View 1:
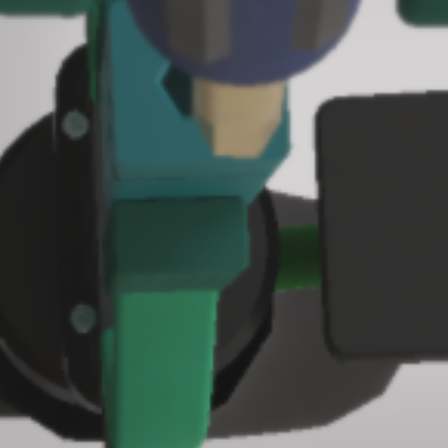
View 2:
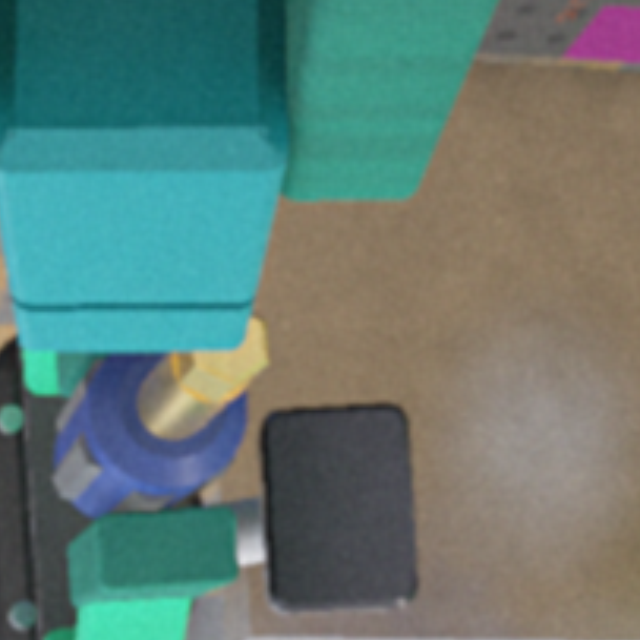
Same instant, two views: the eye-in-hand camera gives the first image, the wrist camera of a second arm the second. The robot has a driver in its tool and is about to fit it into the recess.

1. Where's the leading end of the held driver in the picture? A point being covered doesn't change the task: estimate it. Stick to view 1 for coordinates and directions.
[237, 121]
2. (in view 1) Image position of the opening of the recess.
[200, 80]
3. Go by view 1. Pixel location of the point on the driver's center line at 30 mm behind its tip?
[242, 9]
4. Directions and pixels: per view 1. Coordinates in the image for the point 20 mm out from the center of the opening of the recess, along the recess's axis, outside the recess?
[217, 41]
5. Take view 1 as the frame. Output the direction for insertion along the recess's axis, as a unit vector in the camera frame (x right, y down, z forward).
[-0.12, 0.05, 0.99]
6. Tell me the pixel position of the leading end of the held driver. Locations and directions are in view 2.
[231, 342]
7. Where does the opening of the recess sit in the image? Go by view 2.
[131, 234]
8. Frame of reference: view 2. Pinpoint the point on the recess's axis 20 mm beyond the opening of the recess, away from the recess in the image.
[130, 307]
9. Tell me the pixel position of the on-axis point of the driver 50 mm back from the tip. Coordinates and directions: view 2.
[154, 423]
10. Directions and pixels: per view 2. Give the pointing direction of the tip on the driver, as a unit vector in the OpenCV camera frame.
[0.11, -0.09, -0.99]
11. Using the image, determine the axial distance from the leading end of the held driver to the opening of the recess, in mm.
29.4 mm
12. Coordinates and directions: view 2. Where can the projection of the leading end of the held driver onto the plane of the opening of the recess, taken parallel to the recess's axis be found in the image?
[252, 240]
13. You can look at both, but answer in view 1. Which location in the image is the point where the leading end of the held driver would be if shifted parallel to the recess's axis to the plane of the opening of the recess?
[210, 167]
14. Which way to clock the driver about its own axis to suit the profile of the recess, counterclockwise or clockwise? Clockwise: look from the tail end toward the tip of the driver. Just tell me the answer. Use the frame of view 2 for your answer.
Counterclockwise
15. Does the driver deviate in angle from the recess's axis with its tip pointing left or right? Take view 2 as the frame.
Right
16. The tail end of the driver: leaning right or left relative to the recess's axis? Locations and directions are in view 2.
Left
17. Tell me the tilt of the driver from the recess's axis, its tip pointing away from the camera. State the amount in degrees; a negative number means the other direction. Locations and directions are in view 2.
-4
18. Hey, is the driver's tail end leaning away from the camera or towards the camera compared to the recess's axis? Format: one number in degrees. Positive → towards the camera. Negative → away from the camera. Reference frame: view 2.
-4
